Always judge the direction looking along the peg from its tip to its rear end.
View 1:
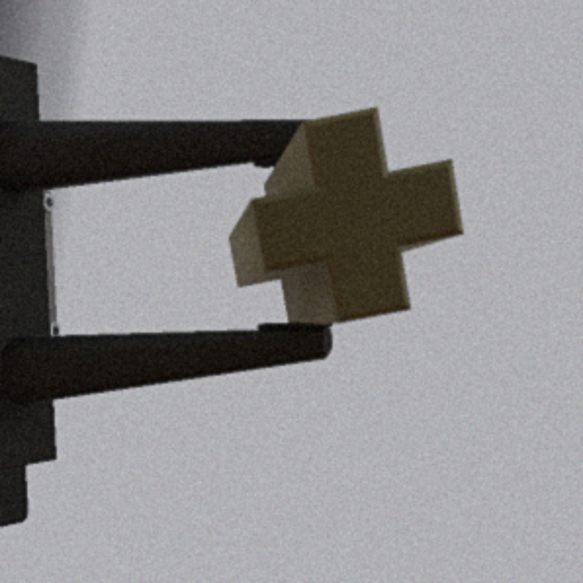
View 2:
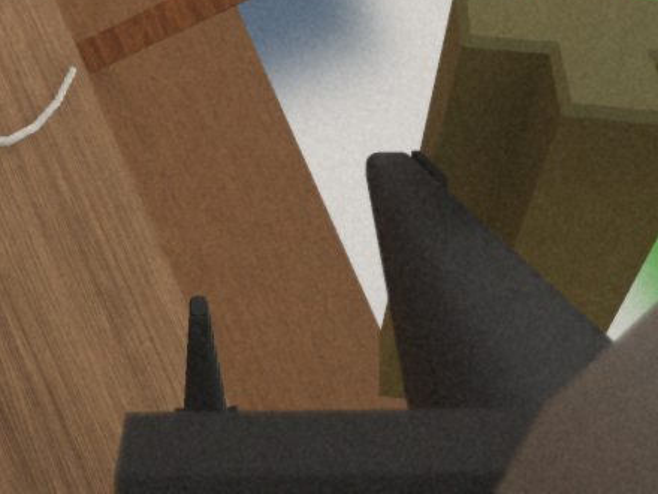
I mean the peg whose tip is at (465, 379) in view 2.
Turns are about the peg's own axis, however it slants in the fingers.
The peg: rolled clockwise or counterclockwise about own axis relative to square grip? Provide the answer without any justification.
Counterclockwise
